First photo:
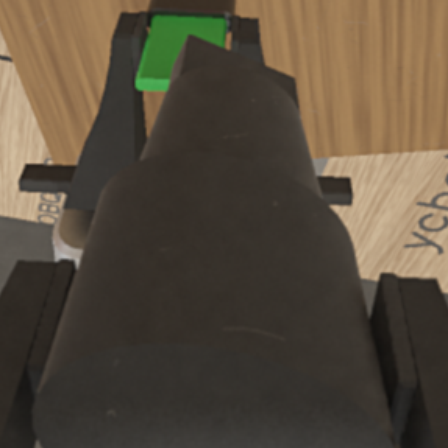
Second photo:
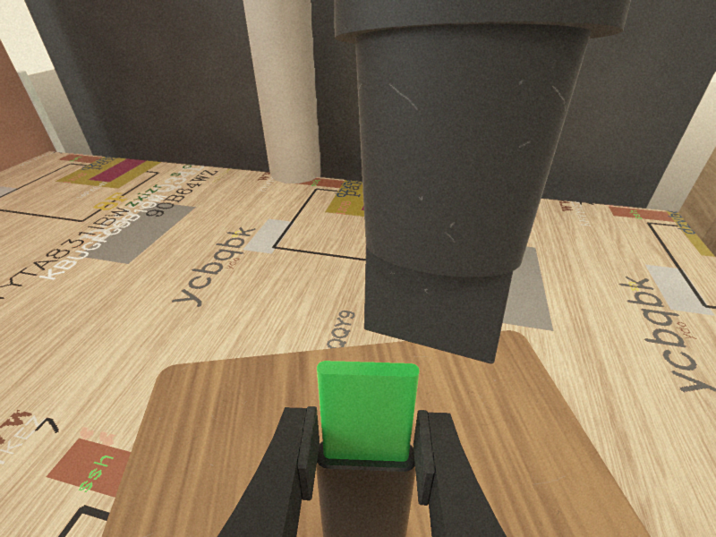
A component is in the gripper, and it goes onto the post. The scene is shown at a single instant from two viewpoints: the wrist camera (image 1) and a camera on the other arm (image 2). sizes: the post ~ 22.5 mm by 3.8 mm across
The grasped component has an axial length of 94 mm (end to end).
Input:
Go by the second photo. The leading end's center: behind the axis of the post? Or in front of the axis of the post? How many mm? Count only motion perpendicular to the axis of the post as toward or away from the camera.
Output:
Behind, 9.2 mm
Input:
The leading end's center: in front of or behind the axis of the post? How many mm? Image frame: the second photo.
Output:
Behind, 9.2 mm
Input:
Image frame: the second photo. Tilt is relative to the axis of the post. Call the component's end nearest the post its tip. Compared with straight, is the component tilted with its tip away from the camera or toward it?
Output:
It's tilted with its tip toward the camera.
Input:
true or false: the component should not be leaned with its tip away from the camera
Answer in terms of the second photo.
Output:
false
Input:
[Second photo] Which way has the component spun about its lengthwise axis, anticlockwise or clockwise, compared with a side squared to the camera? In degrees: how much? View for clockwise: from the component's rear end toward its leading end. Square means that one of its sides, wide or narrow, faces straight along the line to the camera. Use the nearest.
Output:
Clockwise, 11.4 deg
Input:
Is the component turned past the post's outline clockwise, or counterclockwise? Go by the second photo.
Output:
clockwise
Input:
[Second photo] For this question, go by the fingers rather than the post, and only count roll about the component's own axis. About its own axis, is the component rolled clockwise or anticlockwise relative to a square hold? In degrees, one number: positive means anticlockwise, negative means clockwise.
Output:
-22.4
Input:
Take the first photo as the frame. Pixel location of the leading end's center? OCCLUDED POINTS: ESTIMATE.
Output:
[234, 72]
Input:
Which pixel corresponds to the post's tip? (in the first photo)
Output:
[179, 86]
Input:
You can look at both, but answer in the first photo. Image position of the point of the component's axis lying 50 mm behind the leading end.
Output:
[229, 204]
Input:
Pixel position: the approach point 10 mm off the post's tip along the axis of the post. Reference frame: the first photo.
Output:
[174, 110]
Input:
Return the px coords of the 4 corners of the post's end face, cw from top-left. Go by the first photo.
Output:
[135, 78], [222, 81], [221, 93], [136, 90]
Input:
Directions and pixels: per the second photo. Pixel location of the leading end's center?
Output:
[430, 334]
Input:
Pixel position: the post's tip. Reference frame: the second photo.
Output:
[367, 368]
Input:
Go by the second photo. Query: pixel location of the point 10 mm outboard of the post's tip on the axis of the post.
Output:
[368, 334]
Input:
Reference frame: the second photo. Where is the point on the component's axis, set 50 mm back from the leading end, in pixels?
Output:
[457, 95]
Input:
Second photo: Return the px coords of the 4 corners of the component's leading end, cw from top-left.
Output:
[379, 308], [499, 338], [493, 365], [362, 330]
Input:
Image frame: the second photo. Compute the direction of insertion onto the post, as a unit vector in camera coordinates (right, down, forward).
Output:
[0.00, 0.84, 0.54]
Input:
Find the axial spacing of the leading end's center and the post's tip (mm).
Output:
3.7 mm
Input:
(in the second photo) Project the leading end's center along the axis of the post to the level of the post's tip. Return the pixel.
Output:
[428, 345]
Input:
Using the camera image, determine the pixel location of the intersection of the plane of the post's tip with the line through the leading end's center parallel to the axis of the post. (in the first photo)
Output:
[234, 64]
